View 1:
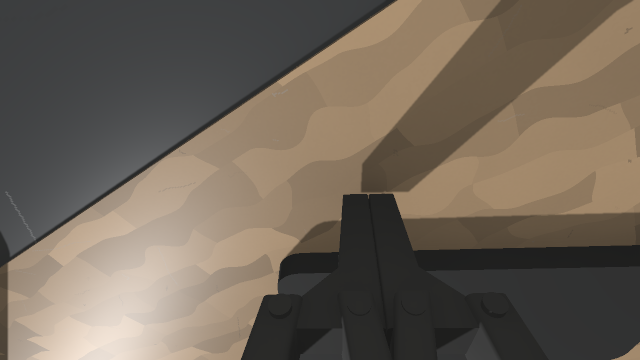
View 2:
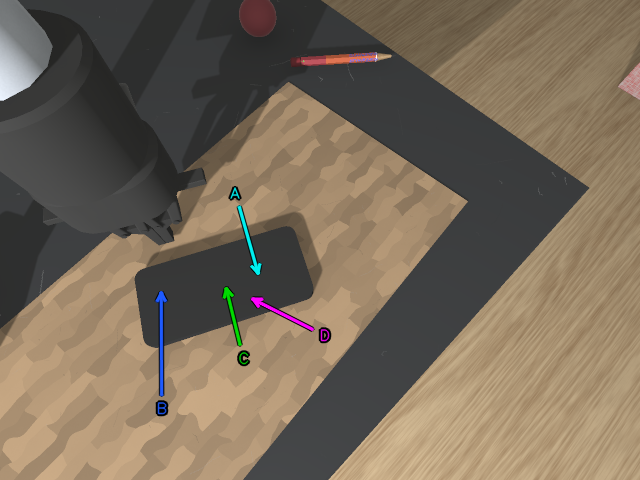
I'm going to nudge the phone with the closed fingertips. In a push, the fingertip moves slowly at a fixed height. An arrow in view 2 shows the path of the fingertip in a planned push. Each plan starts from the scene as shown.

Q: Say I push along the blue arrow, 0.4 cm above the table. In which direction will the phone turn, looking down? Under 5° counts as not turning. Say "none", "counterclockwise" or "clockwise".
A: clockwise

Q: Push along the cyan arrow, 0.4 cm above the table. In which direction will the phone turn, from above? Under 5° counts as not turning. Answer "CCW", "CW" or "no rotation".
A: CW
